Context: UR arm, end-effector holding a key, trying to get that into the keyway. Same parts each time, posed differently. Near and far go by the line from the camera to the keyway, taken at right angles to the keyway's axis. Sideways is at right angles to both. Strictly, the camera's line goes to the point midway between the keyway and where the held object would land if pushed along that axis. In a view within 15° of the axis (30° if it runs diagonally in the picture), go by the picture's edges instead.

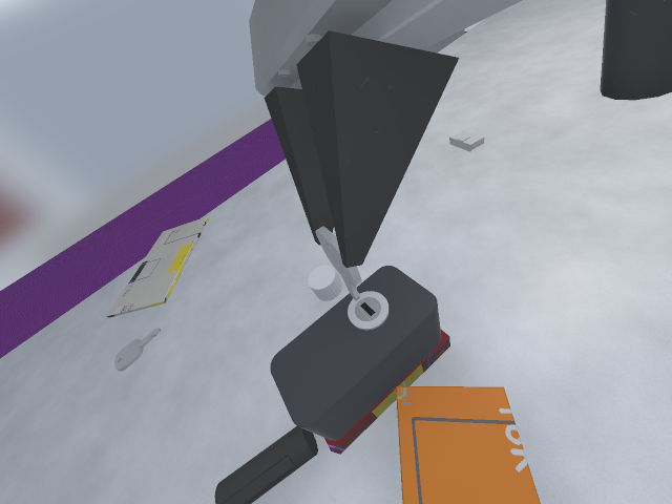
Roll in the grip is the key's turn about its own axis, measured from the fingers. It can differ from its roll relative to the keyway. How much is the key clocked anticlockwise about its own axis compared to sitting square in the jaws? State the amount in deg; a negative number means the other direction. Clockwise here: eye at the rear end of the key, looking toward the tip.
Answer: 1
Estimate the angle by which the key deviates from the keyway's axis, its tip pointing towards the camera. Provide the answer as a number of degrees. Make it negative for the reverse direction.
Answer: 1
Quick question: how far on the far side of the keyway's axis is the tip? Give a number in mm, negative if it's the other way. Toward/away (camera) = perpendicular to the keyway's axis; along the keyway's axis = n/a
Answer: 8
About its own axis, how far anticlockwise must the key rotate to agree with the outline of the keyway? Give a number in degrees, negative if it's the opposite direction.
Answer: 2
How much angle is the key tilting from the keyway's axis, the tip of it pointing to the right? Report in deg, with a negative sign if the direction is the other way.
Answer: -2
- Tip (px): [356, 298]
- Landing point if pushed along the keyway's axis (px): [357, 300]

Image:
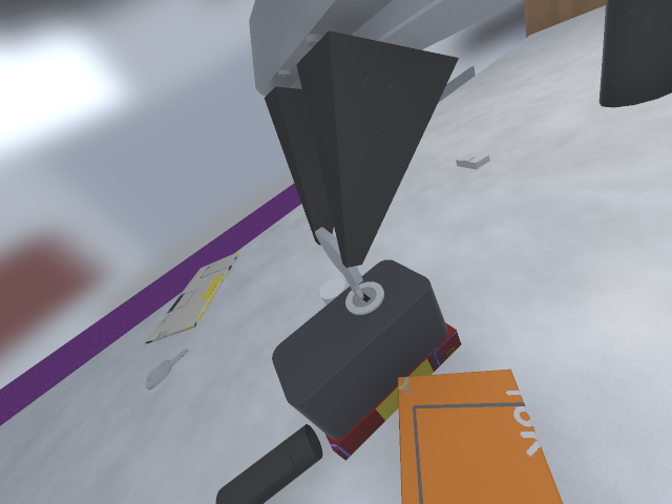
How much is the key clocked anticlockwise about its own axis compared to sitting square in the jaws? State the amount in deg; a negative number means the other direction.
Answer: 0
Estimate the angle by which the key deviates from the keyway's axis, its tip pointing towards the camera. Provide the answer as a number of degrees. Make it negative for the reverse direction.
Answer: -11
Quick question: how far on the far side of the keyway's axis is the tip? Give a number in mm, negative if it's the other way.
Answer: 0
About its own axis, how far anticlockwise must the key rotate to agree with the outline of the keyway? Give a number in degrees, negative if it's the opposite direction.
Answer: 3
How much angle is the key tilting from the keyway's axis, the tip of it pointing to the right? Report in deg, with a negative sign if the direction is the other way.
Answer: -2
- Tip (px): [361, 297]
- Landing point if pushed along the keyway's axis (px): [361, 298]

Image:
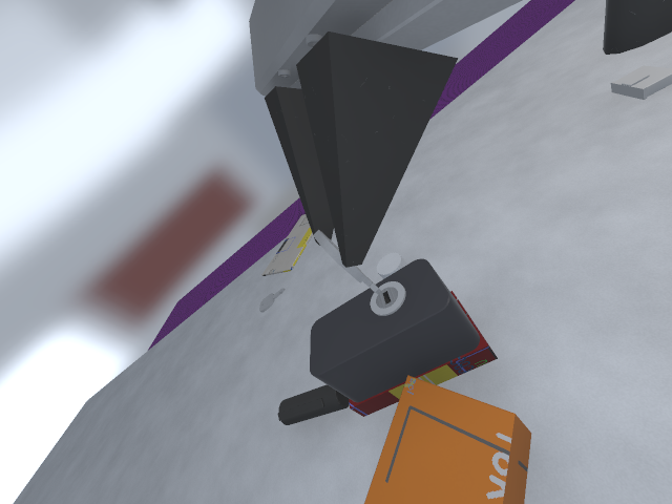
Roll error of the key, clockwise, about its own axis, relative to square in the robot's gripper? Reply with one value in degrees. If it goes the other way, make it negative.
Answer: 6
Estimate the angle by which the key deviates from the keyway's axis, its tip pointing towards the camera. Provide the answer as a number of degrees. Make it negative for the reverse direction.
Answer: -8
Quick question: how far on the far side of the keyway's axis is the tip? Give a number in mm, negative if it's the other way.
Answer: -5
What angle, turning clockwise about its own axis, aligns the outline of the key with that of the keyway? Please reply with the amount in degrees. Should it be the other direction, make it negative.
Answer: 18
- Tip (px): [378, 291]
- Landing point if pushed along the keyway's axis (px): [389, 303]

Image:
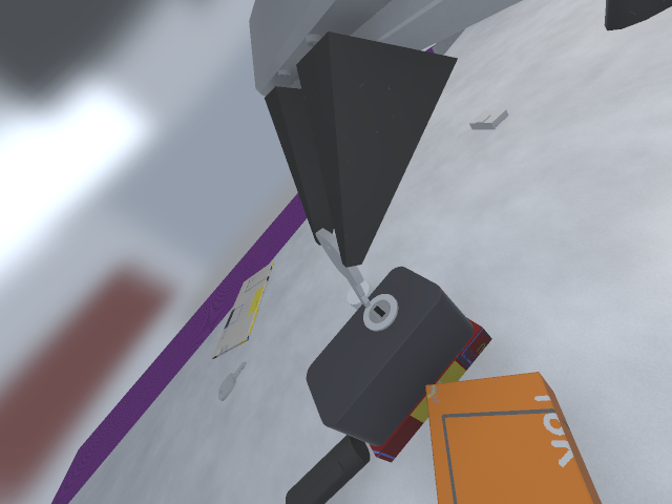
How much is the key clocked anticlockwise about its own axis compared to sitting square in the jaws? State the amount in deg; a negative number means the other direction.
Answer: 0
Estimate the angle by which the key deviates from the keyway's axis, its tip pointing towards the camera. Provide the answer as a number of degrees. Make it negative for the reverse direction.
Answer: -4
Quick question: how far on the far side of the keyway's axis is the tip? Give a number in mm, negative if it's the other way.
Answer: -4
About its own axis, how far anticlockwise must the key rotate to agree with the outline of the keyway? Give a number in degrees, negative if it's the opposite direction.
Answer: 0
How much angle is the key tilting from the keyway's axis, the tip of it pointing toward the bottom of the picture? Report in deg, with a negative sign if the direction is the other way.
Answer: 14
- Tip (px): [367, 305]
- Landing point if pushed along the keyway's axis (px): [381, 316]

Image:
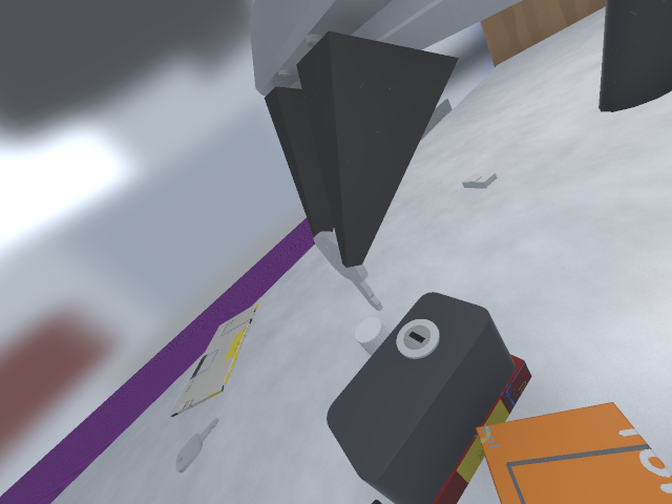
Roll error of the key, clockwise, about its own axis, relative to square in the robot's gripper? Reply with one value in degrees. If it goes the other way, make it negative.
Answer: -9
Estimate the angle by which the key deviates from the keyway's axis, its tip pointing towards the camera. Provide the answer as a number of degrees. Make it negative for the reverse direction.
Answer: 4
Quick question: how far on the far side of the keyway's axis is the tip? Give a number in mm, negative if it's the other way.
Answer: 7
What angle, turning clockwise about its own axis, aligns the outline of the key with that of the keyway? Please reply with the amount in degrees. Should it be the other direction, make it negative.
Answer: 0
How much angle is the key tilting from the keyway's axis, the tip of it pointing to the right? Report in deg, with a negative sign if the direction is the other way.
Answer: 1
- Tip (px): [380, 308]
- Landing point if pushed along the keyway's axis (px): [400, 336]

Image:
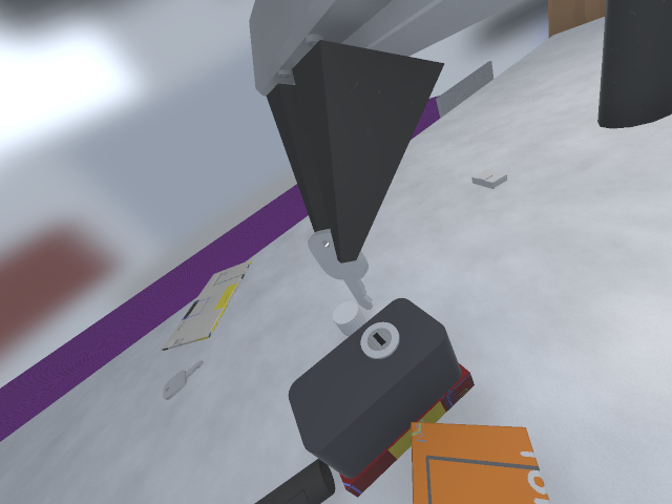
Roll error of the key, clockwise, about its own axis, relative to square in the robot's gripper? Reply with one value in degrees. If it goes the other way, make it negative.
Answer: -29
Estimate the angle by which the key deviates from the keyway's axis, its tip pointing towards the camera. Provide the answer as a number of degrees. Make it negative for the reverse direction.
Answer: 8
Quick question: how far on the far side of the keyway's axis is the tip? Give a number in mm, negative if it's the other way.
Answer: 1
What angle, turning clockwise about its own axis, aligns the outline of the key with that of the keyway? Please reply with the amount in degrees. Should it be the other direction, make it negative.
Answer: 29
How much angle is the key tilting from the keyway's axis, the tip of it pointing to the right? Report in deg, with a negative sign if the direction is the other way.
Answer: 1
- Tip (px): [369, 307]
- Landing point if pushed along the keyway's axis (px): [385, 334]

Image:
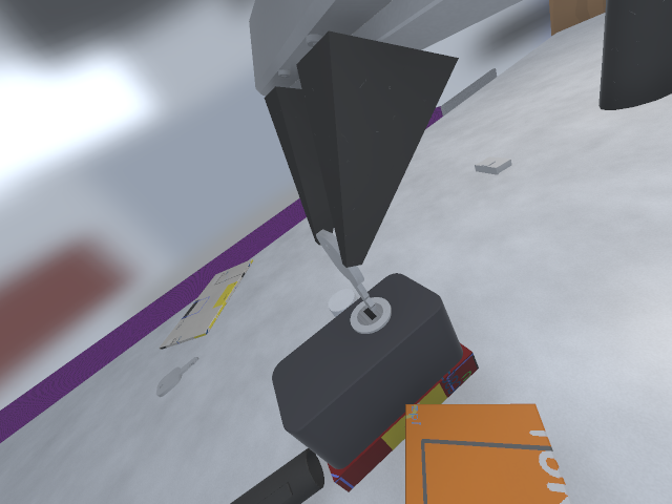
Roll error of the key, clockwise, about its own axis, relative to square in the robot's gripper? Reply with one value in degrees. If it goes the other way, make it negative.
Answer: 0
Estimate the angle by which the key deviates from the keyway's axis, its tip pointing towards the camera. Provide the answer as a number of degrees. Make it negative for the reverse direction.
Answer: 5
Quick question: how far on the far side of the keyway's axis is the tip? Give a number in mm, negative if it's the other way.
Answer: -1
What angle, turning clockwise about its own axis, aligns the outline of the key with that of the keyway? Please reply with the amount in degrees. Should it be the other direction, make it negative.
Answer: 0
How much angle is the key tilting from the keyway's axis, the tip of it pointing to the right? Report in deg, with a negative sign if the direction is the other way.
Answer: 2
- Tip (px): [373, 309]
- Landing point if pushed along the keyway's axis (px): [375, 312]
